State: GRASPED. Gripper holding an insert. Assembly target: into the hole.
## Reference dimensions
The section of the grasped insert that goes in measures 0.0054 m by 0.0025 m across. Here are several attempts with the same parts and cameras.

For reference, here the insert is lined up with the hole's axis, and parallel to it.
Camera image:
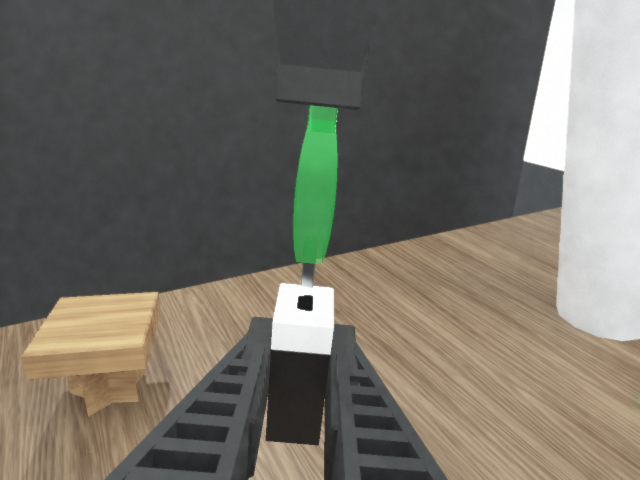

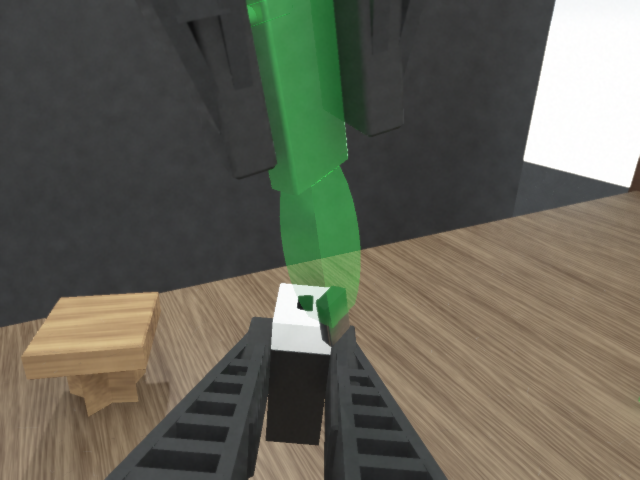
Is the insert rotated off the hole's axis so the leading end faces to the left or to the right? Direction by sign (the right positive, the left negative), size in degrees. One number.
11

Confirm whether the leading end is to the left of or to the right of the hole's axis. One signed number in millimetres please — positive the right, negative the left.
6

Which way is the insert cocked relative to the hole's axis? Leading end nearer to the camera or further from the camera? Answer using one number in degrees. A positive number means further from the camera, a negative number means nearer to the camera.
12

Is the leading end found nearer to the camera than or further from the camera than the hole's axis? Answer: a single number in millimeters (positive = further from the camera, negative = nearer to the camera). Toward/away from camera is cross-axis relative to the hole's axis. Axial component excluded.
-15

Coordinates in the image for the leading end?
(335, 334)

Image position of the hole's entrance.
(305, 302)

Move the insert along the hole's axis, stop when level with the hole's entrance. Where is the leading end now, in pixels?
(332, 354)

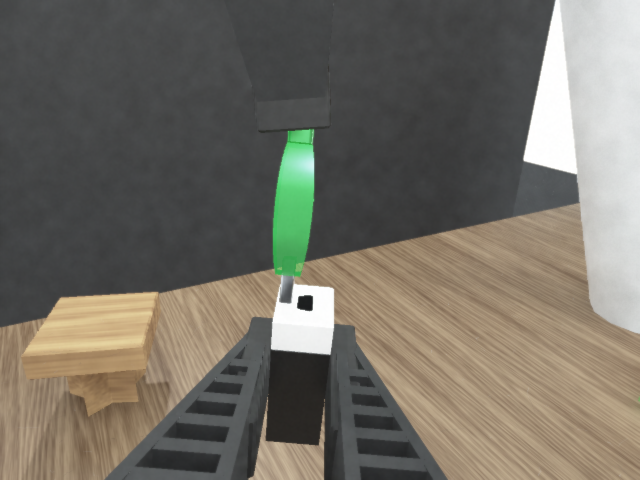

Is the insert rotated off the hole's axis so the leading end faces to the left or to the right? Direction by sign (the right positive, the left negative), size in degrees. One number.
-1

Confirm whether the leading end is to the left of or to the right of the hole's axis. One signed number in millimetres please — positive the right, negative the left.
-4

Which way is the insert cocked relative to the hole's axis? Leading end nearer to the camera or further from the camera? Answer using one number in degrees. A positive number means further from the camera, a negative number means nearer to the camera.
-19

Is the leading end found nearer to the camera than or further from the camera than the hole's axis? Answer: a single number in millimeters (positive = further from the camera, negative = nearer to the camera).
-1

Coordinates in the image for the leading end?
(285, 300)

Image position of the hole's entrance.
(305, 302)

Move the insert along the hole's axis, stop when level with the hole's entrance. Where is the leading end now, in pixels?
(285, 305)

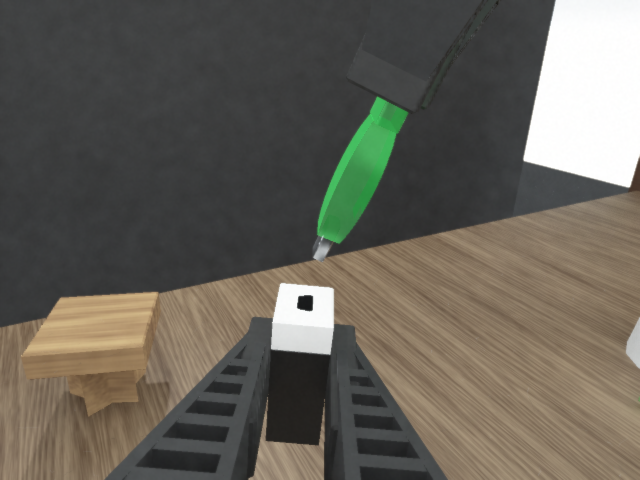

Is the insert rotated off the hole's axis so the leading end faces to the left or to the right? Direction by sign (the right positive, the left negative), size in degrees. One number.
-18

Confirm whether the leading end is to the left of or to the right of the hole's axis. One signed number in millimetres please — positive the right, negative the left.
2

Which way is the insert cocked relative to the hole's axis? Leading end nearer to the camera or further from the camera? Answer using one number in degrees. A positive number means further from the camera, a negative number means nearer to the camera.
2

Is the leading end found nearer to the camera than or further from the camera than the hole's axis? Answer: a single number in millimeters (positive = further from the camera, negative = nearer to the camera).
8

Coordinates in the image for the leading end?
(317, 254)

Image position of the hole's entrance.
(305, 302)

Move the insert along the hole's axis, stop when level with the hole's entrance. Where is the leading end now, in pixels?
(314, 283)

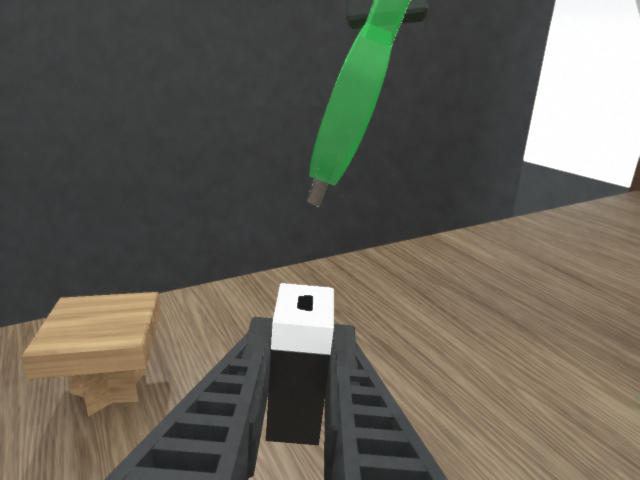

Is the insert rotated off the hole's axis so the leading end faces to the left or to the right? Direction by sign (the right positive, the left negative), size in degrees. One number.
-14

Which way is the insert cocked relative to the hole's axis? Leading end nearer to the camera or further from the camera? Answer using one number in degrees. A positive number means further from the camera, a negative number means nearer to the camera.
12

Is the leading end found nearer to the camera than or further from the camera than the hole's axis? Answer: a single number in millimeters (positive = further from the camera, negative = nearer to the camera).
2

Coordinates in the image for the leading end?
(314, 197)

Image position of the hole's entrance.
(305, 302)

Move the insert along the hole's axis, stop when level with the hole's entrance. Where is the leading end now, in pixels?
(305, 296)

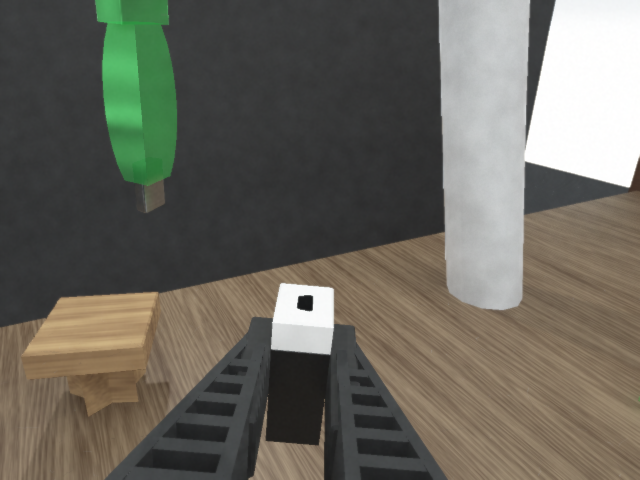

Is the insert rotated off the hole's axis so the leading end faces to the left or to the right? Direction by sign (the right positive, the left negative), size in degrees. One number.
1

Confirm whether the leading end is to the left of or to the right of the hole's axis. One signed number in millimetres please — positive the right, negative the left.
-29

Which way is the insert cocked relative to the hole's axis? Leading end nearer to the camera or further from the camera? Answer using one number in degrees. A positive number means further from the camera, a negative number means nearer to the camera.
2

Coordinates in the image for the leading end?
(150, 207)

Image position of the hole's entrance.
(305, 302)

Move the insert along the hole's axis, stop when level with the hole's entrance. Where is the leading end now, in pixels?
(155, 293)

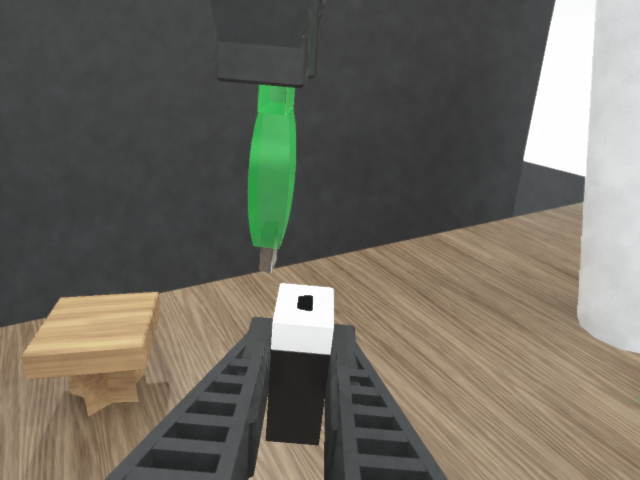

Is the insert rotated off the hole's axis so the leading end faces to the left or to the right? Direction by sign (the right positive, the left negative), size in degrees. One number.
0

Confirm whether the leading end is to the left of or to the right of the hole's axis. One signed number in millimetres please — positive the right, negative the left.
-8

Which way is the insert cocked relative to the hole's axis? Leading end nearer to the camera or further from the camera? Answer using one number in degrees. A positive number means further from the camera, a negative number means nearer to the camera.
1

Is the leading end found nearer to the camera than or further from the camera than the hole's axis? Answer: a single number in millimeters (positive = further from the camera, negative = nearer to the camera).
1

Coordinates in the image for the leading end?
(267, 266)

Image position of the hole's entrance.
(305, 302)

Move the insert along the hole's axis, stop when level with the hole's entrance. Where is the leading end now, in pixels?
(266, 297)

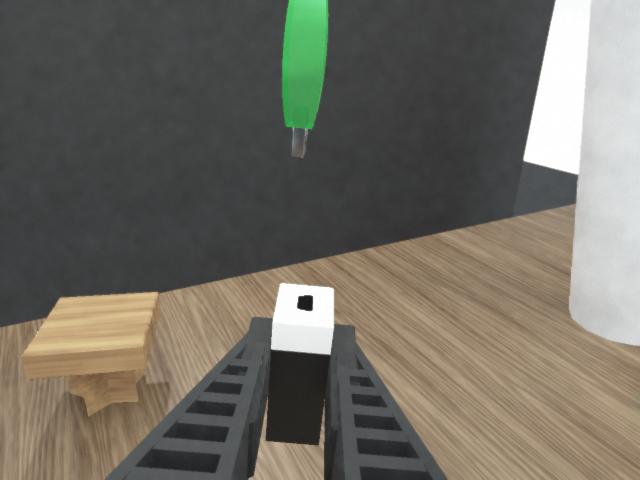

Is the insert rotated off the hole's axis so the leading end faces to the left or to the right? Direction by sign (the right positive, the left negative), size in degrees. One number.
0

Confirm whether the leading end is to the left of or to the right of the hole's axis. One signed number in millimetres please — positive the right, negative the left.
-4

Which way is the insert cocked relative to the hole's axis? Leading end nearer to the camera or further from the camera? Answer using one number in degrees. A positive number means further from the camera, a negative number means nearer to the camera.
0

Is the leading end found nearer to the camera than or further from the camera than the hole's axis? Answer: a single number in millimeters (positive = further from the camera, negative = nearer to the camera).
9

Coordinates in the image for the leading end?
(298, 153)

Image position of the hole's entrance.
(305, 302)

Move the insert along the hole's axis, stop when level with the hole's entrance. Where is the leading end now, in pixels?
(288, 279)
